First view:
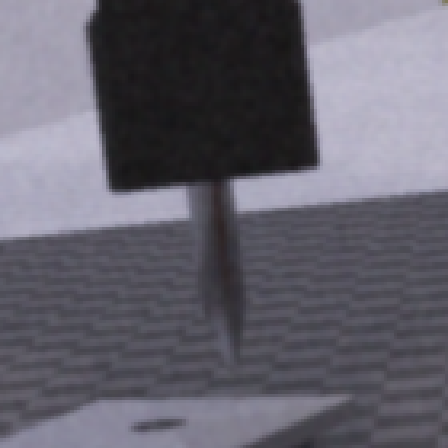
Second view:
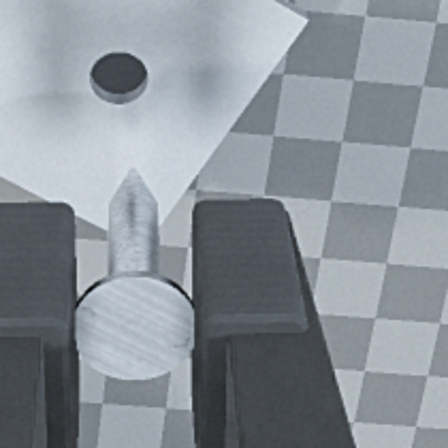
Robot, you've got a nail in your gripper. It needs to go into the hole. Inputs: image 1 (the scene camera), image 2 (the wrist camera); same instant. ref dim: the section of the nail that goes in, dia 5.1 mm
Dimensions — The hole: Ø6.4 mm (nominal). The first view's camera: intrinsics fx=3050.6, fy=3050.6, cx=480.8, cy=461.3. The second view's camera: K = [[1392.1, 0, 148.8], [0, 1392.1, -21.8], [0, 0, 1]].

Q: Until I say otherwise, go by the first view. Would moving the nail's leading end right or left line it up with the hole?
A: Left
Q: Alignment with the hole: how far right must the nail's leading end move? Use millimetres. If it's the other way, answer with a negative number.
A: -9
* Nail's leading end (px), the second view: [132, 170]
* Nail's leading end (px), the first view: [233, 372]
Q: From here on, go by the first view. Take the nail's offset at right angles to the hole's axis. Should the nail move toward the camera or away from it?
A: toward
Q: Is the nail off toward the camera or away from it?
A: away
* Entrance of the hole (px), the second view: [118, 78]
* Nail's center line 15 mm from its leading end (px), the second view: [133, 248]
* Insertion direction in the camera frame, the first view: [0.11, 0.97, 0.20]
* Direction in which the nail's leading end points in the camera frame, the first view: [0.11, 0.97, 0.20]
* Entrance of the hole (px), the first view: [157, 425]
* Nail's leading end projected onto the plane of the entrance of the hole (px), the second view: [132, 149]
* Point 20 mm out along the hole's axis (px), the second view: [118, 173]
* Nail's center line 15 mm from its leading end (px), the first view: [215, 237]
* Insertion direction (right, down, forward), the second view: [-0.02, -0.39, 0.92]
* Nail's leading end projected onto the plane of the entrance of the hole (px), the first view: [238, 412]
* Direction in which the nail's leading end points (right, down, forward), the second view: [-0.02, -0.39, 0.92]
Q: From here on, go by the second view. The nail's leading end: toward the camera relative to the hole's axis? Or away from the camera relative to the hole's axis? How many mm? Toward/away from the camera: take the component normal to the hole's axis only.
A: Away, 9 mm
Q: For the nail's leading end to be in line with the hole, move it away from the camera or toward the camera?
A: Toward
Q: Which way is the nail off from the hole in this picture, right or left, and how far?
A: Right, 1 mm
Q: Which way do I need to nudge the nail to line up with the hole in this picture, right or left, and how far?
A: Left, 1 mm
